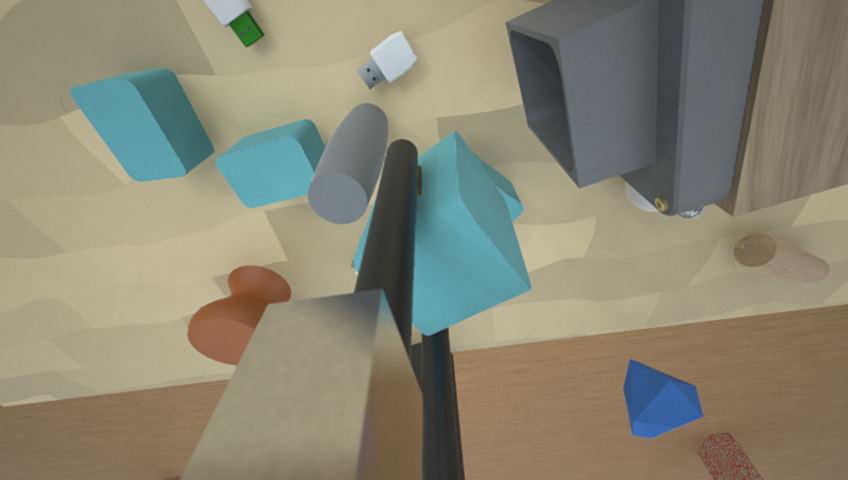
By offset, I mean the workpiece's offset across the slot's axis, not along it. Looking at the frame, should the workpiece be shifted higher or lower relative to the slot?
Higher
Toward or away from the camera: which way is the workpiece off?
Toward the camera
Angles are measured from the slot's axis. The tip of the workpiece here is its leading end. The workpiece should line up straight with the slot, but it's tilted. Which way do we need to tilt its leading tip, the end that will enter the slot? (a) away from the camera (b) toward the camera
a
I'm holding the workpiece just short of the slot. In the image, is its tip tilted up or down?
Up
